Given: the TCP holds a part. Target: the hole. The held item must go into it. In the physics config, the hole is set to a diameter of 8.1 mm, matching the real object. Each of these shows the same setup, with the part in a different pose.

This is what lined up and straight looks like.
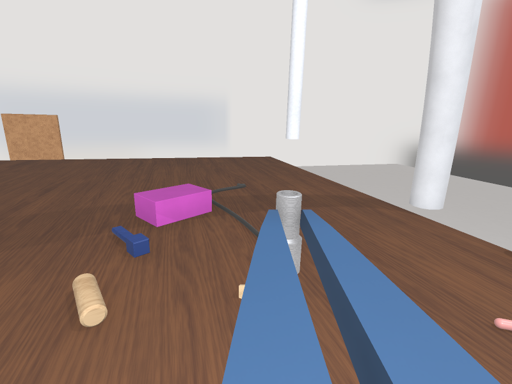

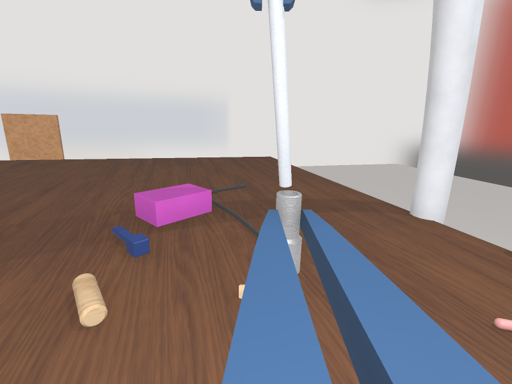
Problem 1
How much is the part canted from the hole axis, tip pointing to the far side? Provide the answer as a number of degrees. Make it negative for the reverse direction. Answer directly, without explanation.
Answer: 9.8
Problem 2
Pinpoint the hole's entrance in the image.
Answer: [289, 193]
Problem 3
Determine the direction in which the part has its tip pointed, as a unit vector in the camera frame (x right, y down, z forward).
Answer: [0.09, 0.91, 0.41]

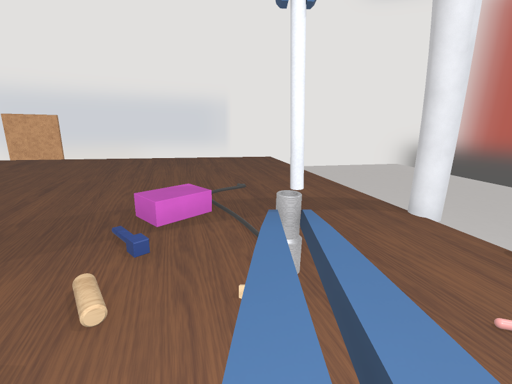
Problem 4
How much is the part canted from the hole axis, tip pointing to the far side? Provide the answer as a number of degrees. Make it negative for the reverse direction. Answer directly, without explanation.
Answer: 0.8
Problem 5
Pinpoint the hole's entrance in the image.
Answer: [289, 193]
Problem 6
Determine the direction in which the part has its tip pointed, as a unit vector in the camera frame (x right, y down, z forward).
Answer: [0.03, 0.96, 0.27]

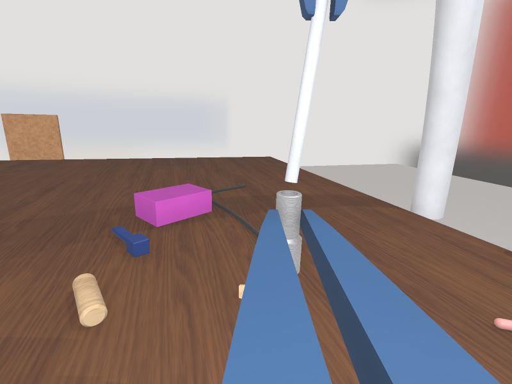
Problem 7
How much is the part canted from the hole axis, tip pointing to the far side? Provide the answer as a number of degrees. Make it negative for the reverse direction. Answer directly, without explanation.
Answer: -6.3
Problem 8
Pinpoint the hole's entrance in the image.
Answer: [289, 193]
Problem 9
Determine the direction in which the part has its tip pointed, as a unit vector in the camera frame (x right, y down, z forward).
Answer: [-0.15, 0.98, 0.17]

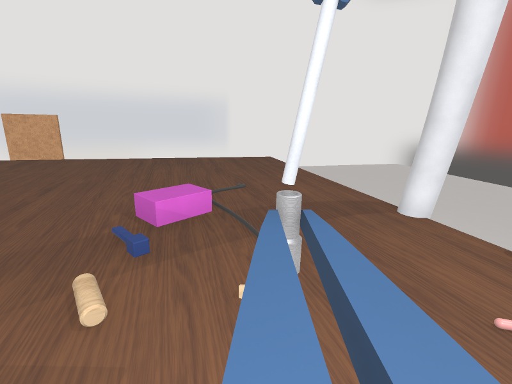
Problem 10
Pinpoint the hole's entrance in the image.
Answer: [289, 193]
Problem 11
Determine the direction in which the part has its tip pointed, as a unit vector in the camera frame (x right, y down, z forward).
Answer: [-0.19, 0.94, 0.26]

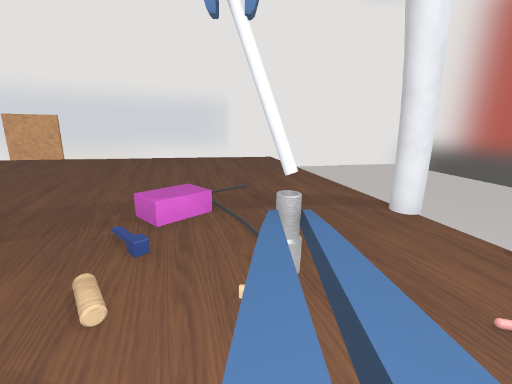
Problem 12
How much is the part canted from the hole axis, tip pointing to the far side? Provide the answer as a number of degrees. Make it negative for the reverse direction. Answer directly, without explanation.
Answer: -11.9
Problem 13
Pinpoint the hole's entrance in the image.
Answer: [289, 193]
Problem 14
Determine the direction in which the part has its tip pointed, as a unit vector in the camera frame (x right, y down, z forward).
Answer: [0.32, 0.95, 0.01]

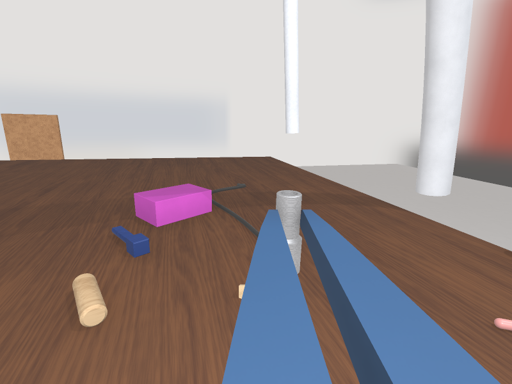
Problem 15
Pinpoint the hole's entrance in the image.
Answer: [289, 193]
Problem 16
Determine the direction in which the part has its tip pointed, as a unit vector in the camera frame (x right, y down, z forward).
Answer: [0.05, 0.96, 0.26]
